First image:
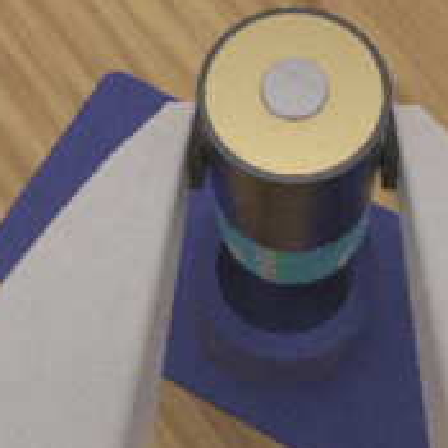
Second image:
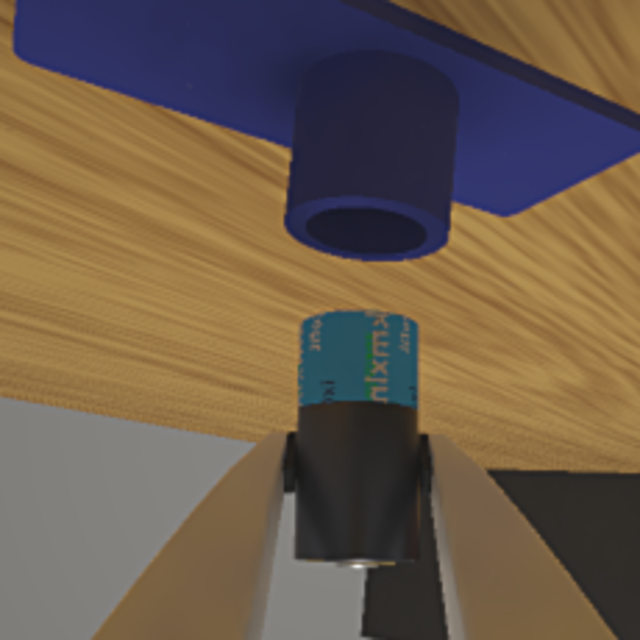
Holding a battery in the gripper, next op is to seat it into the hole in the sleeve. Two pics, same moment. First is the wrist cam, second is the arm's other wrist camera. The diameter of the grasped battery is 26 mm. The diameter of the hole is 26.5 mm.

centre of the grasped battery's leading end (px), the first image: [292, 211]
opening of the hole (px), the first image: [285, 265]
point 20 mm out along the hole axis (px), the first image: [293, 231]
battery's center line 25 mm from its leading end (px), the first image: [293, 159]
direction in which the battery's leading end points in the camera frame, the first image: [-0.01, 0.43, 0.90]
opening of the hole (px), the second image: [366, 232]
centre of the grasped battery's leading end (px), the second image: [359, 326]
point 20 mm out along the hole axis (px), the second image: [358, 322]
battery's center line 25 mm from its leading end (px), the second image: [358, 440]
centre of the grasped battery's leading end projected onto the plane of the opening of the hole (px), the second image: [366, 239]
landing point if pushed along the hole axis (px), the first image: [284, 246]
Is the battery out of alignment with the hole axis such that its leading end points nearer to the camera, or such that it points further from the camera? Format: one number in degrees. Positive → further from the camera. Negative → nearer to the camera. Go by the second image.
1.5
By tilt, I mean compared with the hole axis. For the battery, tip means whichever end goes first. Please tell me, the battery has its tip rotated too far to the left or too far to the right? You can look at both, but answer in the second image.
Too far to the left.
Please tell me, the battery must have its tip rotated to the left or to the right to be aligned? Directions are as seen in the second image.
To the right.
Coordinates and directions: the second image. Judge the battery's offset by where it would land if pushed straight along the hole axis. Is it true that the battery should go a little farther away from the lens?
No
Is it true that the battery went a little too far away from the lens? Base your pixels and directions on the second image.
Yes
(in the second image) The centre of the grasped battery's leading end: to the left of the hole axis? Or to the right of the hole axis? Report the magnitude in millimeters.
0 mm
